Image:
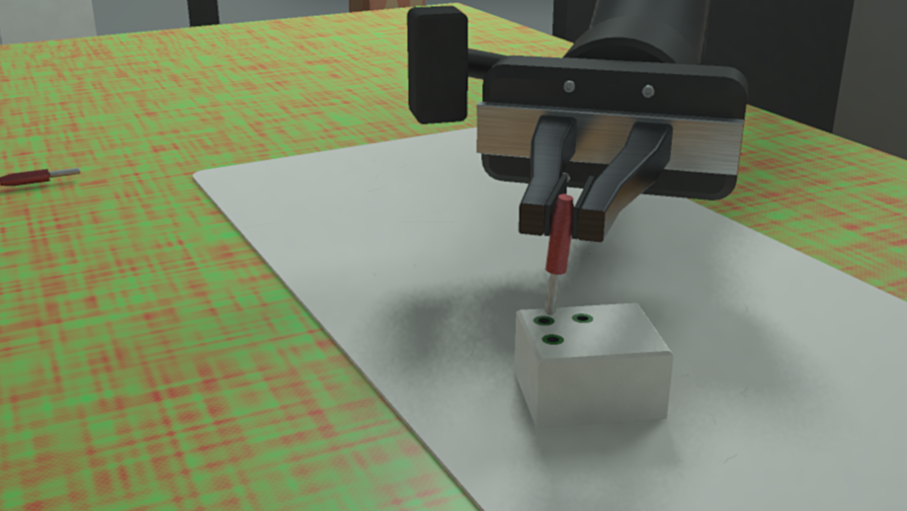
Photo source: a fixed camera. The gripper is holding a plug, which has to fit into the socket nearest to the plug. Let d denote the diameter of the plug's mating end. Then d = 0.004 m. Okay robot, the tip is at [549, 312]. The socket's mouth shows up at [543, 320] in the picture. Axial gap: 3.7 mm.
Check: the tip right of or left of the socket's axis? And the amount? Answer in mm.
2.1 mm right
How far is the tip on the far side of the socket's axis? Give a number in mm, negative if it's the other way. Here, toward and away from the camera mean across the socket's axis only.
-0.4
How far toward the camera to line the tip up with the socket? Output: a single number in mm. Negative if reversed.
-0.4
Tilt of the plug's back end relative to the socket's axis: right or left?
Right
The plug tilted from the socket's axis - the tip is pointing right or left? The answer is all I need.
Left
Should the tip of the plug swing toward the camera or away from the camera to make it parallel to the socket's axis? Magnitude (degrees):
2° toward
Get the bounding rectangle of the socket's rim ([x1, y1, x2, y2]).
[537, 318, 550, 323]
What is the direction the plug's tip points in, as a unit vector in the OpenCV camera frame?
[-0.06, 0.88, 0.47]
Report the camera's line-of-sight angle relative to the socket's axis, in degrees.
63
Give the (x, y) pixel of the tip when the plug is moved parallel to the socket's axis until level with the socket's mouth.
[549, 321]
